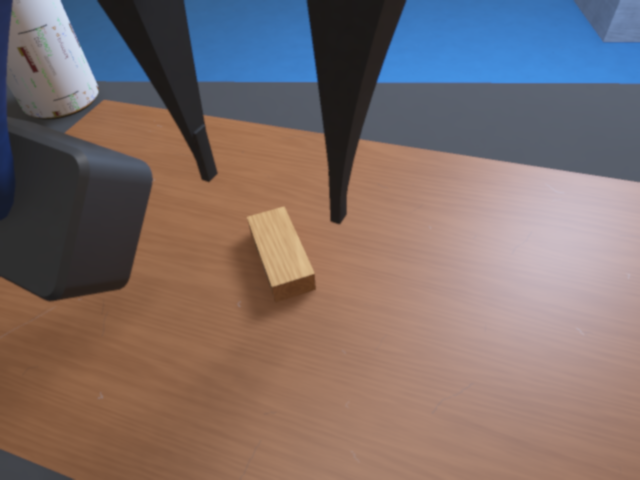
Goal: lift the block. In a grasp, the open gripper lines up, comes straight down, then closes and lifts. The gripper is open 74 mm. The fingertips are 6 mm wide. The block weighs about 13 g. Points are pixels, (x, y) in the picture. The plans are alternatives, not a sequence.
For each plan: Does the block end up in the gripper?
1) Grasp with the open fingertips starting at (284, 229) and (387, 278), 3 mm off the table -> No.
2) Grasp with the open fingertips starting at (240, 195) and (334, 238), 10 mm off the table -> No.
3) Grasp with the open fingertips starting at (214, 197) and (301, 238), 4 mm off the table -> No.
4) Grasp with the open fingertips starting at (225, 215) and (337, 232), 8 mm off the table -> No.
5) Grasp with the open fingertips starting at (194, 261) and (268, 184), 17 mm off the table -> No.
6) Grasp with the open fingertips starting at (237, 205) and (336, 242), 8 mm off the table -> No.
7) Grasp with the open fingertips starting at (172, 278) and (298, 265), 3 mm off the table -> No.
